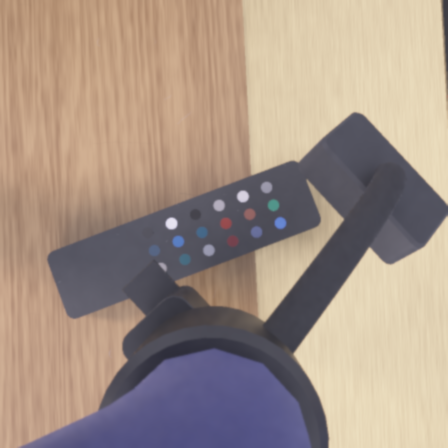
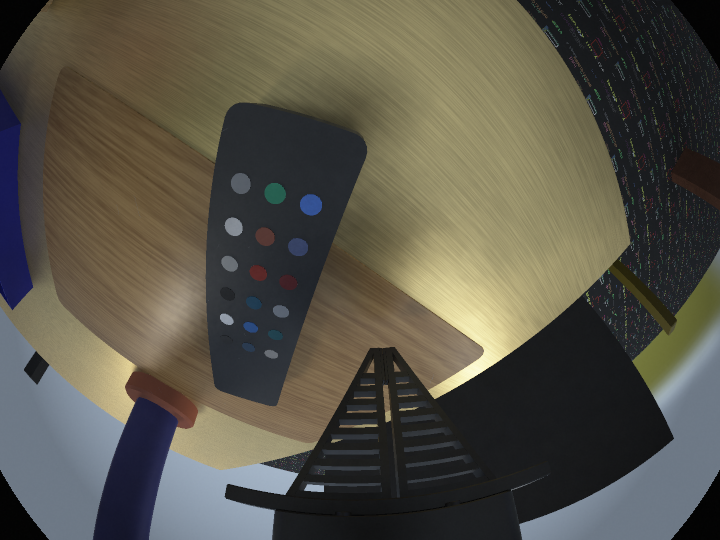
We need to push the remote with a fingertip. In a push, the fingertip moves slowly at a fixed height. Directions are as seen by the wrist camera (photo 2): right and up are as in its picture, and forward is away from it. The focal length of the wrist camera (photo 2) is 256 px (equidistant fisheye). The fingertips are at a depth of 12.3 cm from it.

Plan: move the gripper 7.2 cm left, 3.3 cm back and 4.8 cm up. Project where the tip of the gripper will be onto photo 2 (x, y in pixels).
(208, 249)

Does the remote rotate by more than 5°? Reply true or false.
true
